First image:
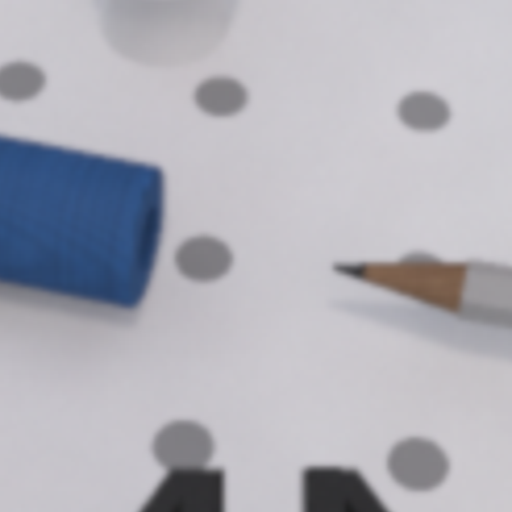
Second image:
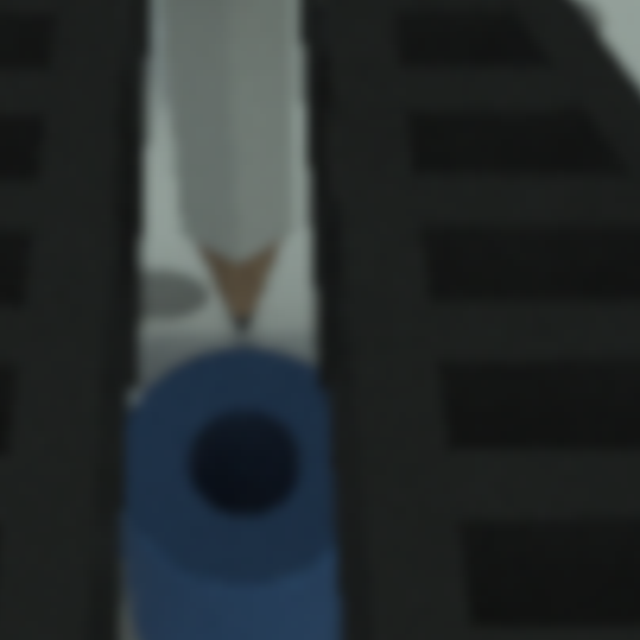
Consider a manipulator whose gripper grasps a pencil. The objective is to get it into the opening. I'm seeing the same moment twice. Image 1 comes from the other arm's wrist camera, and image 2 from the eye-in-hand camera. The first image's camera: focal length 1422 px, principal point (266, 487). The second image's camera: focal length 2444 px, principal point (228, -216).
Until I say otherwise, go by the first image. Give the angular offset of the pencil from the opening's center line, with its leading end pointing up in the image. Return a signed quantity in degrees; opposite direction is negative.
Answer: -2
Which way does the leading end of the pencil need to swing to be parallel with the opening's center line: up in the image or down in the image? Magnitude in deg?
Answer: up, 2°
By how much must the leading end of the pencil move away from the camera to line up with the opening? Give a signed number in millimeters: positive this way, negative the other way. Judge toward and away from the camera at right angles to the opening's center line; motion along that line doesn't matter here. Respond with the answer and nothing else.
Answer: 1.7
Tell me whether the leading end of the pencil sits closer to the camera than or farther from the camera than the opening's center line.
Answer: closer
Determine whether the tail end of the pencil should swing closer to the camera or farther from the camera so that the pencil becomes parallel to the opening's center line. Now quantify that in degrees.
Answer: farther, 1°
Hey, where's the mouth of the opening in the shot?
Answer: (147, 238)
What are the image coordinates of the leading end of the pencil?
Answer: (332, 266)
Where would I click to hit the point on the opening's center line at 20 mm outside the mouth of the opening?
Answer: (274, 264)
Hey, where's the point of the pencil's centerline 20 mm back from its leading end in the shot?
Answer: (464, 289)
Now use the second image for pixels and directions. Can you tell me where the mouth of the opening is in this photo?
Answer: (244, 461)
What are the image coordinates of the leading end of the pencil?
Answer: (242, 328)
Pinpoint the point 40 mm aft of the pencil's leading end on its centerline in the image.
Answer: (231, 49)
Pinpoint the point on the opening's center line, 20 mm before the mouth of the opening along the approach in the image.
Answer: (243, 354)
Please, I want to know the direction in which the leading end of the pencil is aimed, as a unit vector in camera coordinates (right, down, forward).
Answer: [0.02, 0.61, 0.79]
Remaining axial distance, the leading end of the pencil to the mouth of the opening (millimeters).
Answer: 28.8 mm
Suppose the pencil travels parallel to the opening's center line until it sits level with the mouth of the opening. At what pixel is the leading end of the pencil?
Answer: (244, 486)
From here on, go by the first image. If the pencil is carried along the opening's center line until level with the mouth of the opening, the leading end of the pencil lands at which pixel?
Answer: (147, 229)
